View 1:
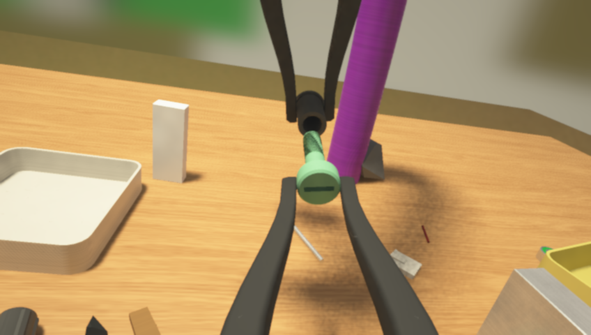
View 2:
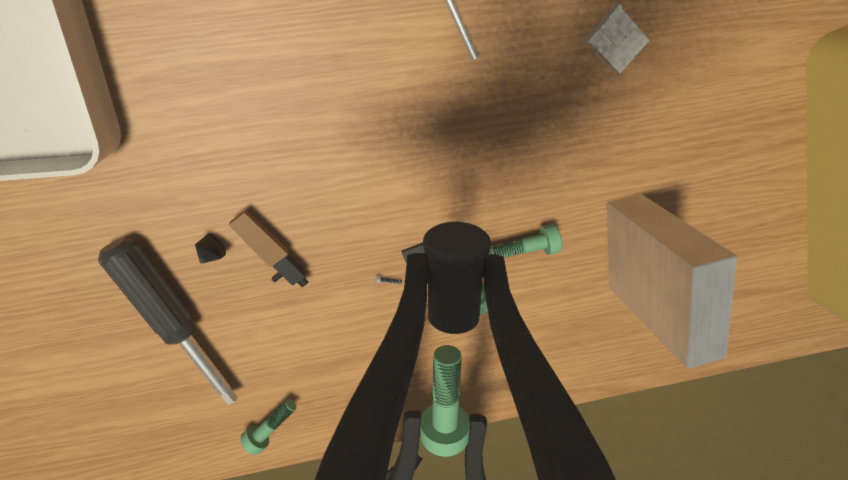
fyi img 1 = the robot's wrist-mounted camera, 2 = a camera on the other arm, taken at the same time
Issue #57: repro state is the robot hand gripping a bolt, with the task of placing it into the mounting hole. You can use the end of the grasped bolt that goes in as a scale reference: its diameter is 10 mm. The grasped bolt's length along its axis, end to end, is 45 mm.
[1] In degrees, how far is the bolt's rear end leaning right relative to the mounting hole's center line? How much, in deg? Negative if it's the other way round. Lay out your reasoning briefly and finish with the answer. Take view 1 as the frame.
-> Tip at [311, 139]
30 mm back along its center line: [316, 170]
If it were straight, that would be at [316, 170]
The difference has a component of 0.0 px right
At about 2.16 px/mm, that's 0.0 / 2.16 = 0.0 mm
Its rear end leans asin(0.0 / 30) = 0° that way
Answer: 0
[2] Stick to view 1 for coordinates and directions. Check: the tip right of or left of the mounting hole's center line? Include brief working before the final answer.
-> Tip at [311, 139], mounting hole at [312, 125]
Gap along the axis ≈ 17.1 mm
Pushed straight in, it lands at [309, 124]
Its miss has a component of 2.6 px left
Scale that way ≈ 1.74 px/mm
Offset = 2.6 / 1.74 = 1.5 mm
Answer: Left
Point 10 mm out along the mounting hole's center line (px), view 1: [313, 133]
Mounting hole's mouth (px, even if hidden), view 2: [453, 316]
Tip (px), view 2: [447, 354]
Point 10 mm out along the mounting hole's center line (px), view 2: [452, 338]
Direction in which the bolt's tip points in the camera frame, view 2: [0.00, -0.84, -0.54]
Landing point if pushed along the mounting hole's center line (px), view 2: [448, 316]
